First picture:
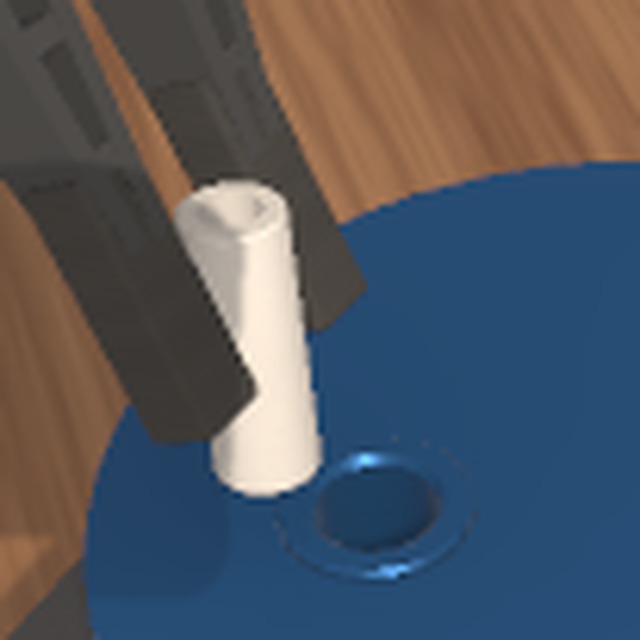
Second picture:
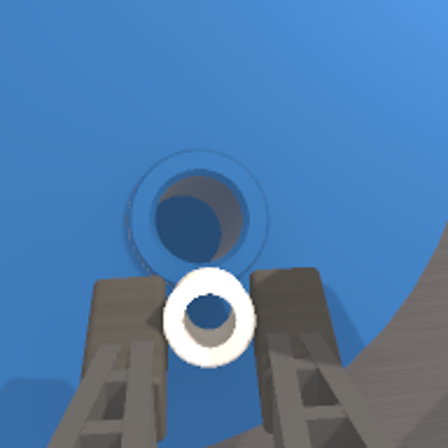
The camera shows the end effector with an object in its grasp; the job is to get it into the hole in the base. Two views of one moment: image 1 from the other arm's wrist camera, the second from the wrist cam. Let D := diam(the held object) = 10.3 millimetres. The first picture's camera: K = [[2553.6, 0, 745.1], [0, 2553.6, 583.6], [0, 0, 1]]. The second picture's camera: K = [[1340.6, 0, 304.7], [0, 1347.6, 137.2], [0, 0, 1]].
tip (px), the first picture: (268, 461)
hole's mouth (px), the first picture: (375, 501)
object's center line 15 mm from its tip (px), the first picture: (248, 334)
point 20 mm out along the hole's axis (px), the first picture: (356, 347)
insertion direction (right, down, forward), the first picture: [-0.02, 0.68, 0.74]
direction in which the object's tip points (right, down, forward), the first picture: [0.00, 0.76, 0.64]
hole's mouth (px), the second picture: (199, 218)
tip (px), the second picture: (208, 306)
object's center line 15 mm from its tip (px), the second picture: (209, 313)
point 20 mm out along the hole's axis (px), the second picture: (216, 204)
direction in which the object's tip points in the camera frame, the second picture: [-0.07, 0.07, 0.99]
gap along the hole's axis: 0.08 cm
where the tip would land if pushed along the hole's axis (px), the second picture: (208, 307)
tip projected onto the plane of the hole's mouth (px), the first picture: (269, 467)

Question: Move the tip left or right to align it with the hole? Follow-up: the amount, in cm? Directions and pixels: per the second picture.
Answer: 0.13 cm left

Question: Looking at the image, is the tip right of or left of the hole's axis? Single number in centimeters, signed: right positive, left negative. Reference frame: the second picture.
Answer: 0.13

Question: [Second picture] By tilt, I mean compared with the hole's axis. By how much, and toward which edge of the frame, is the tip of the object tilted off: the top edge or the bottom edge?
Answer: 5° toward the top edge

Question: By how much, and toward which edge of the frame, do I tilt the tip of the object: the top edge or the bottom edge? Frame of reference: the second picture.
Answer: 5° toward the bottom edge

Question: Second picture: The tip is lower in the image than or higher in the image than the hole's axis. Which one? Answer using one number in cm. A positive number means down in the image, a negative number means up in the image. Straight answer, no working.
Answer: 1.17

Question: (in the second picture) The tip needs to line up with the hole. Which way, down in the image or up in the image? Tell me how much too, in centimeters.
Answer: 1.17 cm up

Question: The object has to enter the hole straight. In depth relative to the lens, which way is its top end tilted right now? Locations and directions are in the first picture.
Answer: Away from the lens

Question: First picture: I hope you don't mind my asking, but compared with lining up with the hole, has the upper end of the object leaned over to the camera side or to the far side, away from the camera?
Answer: Far side
